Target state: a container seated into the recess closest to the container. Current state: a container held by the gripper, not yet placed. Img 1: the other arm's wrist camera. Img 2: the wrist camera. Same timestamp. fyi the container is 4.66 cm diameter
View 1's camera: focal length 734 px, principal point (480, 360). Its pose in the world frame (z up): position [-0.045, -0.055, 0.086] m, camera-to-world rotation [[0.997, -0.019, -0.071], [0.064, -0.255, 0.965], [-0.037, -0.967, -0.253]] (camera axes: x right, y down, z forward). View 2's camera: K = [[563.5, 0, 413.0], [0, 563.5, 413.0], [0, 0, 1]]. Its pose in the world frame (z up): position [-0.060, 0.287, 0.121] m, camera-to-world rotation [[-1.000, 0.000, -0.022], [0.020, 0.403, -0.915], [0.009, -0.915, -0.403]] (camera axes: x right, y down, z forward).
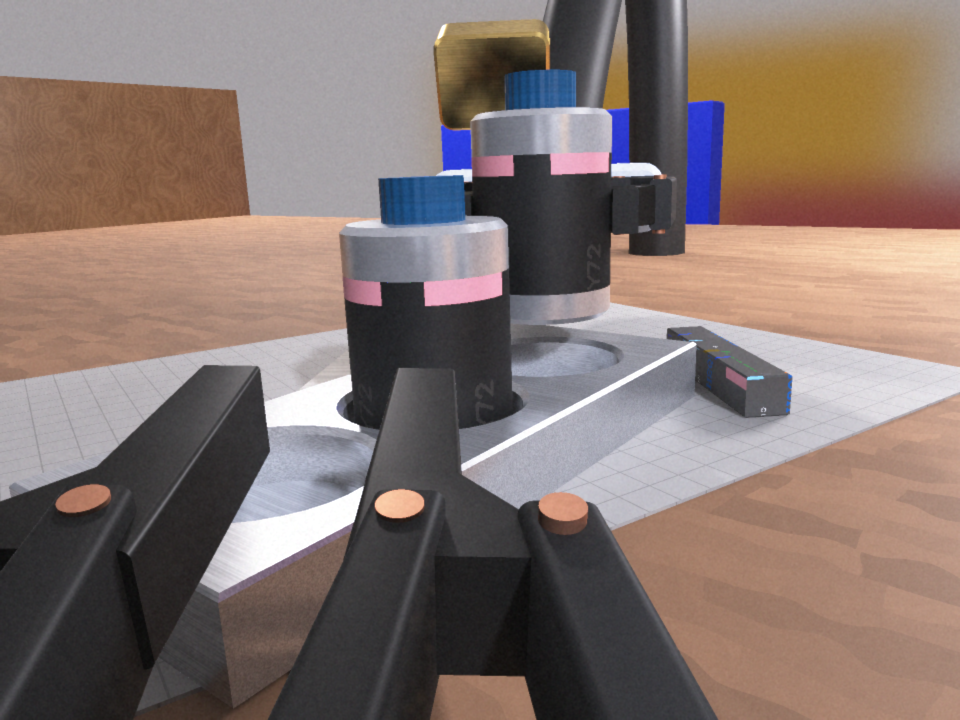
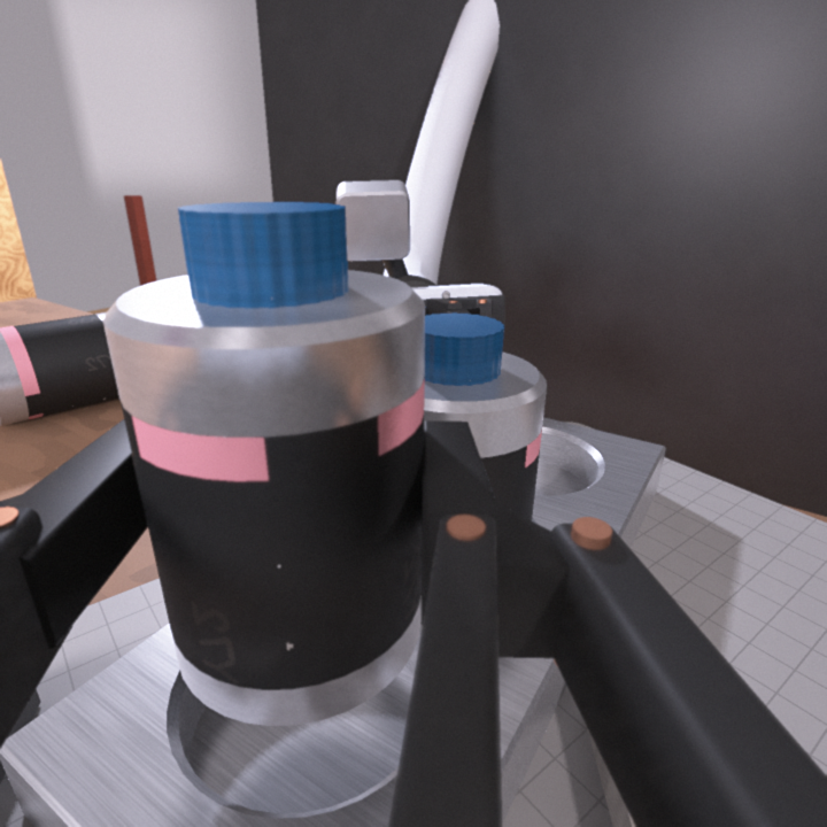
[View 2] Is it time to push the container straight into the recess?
Yes. It's lined up and straight, so slide it straight in.
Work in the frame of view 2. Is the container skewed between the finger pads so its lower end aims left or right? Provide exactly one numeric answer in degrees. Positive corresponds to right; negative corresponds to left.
0
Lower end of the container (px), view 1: (542, 312)
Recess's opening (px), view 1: (543, 354)
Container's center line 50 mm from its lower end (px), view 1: (541, 165)
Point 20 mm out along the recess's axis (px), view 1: (542, 299)
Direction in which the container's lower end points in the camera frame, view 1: [0.03, 0.97, 0.25]
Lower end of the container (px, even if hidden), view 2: (303, 626)
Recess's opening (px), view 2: (310, 677)
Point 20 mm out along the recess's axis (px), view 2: (303, 603)
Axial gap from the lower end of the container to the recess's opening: 15.1 mm
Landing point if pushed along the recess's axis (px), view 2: (308, 681)
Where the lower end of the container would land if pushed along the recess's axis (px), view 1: (543, 353)
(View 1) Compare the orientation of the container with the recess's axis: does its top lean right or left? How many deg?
0°
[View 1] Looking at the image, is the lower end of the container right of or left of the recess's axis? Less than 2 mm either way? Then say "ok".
ok
